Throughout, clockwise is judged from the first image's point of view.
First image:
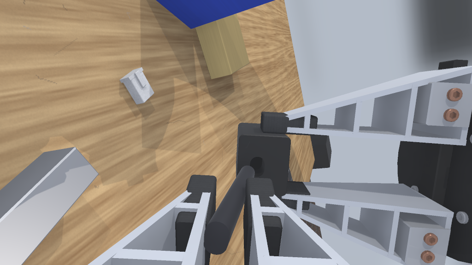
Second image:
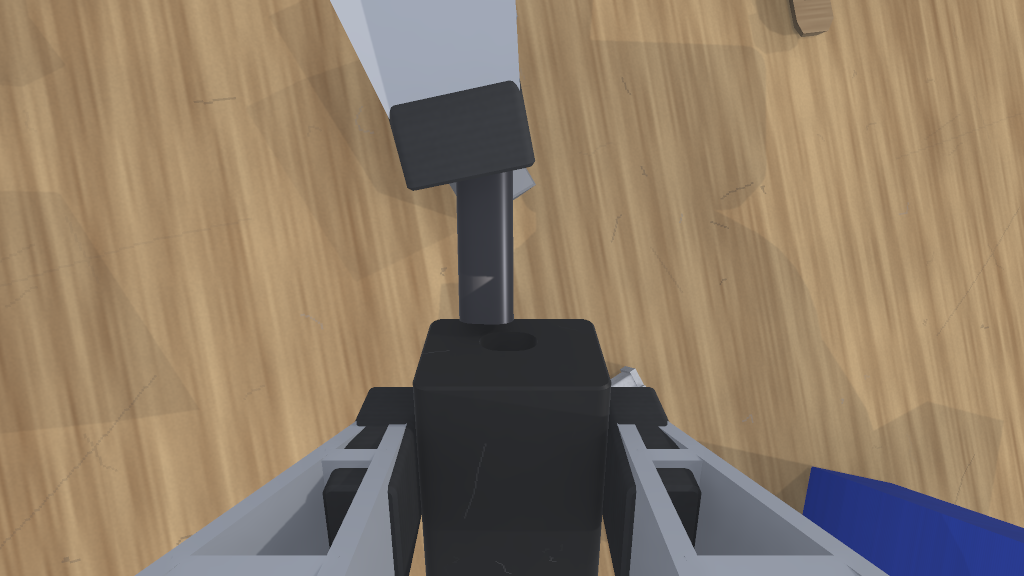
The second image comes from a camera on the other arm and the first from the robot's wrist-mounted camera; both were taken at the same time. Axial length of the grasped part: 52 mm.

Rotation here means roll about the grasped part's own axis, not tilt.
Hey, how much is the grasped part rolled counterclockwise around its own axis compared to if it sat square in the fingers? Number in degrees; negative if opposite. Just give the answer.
-9
